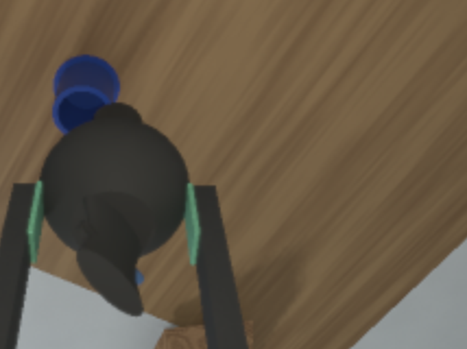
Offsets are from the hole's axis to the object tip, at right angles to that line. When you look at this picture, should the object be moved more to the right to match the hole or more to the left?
left
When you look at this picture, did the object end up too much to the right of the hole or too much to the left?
right
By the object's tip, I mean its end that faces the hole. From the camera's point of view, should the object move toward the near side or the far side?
Toward the far side.
